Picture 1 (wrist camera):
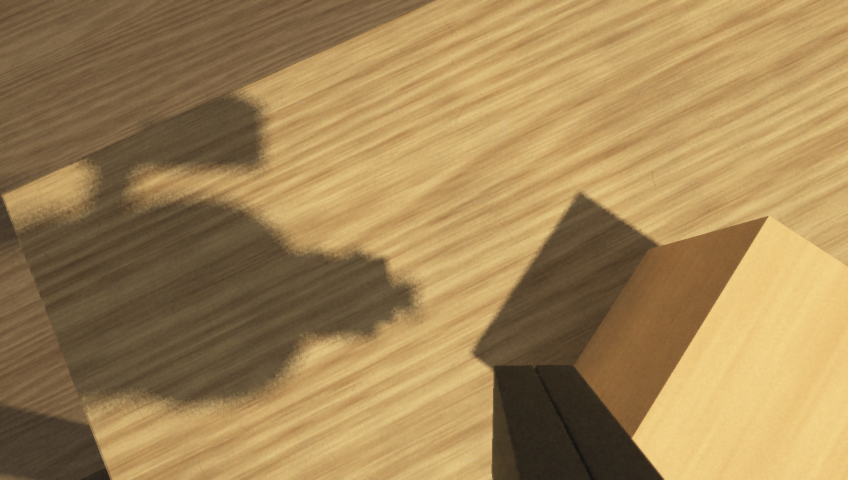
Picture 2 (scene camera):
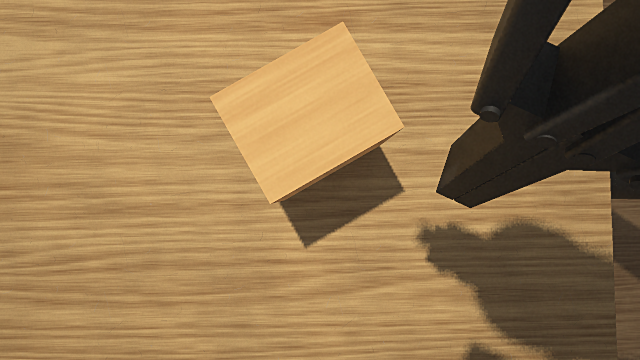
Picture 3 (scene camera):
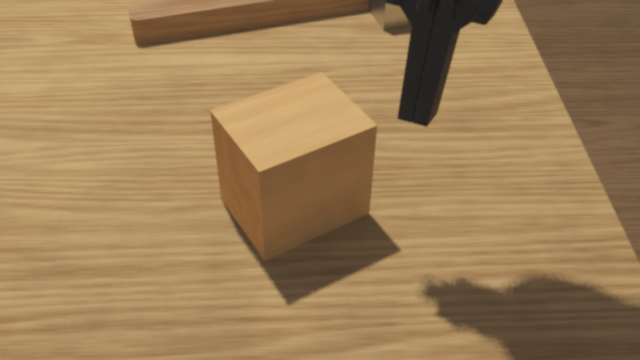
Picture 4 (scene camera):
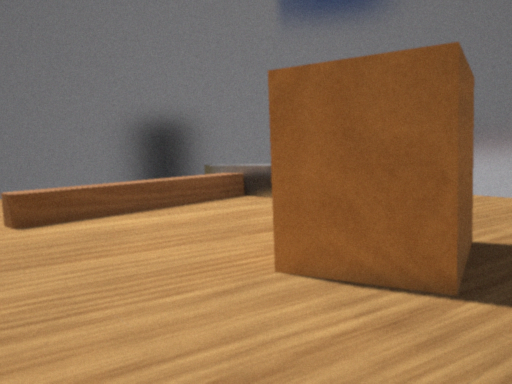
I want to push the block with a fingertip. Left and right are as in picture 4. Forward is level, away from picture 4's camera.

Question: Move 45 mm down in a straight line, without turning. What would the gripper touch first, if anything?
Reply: Nothing
